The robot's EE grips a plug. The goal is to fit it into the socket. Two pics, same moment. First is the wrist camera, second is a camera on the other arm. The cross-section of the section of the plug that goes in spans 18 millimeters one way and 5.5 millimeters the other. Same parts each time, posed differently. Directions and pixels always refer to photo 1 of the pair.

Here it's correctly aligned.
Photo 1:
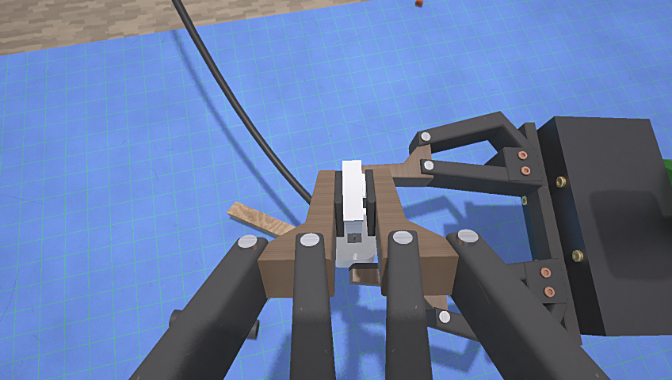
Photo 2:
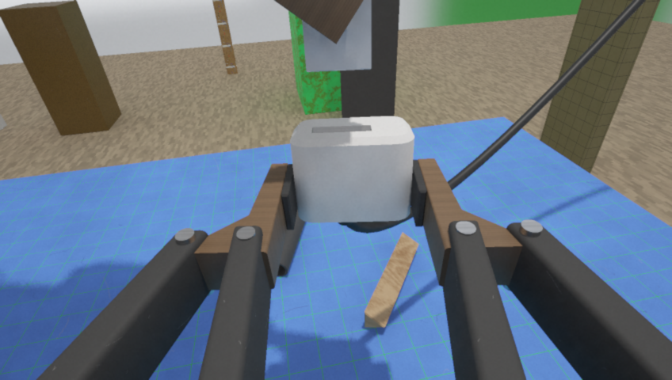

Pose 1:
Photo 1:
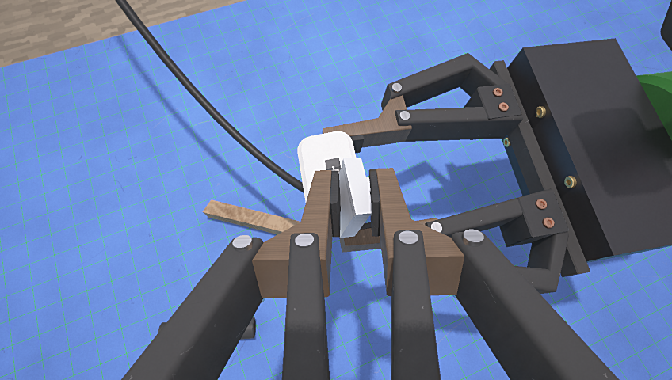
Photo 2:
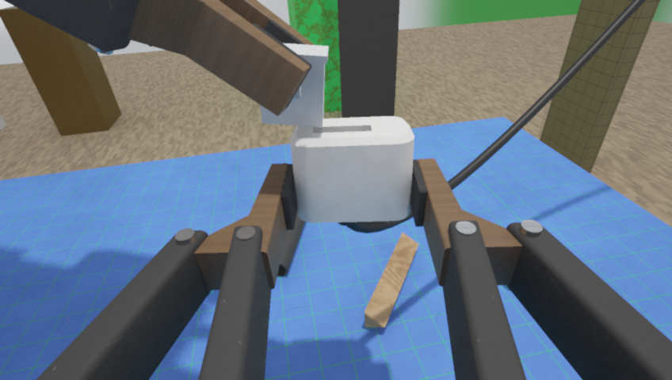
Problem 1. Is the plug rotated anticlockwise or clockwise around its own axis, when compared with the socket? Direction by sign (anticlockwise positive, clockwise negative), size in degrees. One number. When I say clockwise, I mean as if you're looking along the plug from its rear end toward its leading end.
0
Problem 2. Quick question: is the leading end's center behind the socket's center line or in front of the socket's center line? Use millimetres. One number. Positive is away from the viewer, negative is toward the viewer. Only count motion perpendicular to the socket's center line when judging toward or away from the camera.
-14.5
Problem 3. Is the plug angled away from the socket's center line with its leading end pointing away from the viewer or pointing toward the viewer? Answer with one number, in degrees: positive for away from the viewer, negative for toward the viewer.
-7
